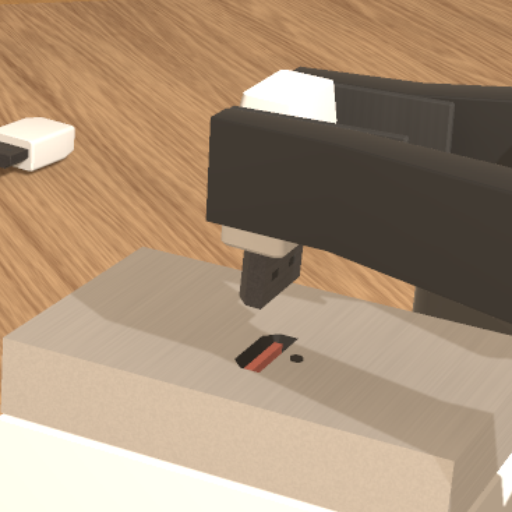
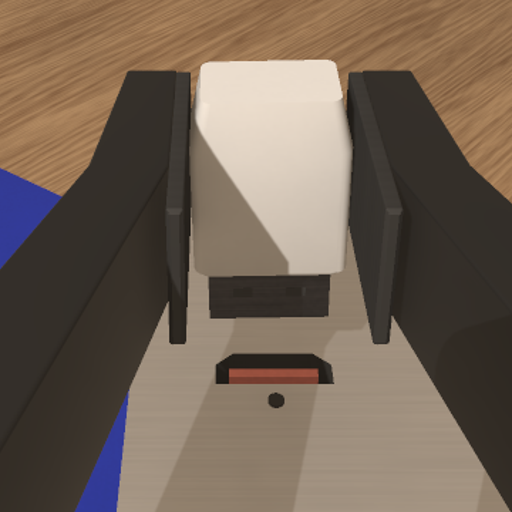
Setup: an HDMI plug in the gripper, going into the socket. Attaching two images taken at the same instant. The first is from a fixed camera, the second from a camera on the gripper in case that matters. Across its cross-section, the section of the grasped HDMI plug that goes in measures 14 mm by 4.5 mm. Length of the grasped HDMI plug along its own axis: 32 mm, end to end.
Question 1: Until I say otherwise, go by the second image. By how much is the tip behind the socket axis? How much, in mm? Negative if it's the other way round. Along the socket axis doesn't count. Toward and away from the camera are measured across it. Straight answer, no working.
0
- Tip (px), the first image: (266, 290)
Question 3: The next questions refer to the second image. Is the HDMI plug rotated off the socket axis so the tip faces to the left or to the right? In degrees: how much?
Right, 1.1 degrees
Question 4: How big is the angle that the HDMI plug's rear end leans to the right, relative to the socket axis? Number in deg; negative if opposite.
-1.1
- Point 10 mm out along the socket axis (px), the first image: (269, 289)
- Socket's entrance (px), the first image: (263, 351)
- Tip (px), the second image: (268, 305)
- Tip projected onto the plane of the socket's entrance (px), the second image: (265, 368)
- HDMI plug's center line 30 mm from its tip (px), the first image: (287, 97)
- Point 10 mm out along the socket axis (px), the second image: (276, 307)
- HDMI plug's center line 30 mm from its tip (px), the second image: (269, 93)
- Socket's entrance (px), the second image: (273, 368)
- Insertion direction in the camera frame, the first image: [-0.05, 0.93, 0.37]
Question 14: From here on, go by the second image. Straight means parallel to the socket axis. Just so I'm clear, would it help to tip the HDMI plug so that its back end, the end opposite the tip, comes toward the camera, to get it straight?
No
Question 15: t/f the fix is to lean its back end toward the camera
false
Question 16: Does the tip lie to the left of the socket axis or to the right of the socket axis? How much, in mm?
Left, 1 mm
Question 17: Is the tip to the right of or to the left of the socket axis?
Left
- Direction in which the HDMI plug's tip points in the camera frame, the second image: [0.02, 0.87, 0.50]
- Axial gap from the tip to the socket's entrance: 10 mm
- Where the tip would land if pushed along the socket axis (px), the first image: (261, 353)
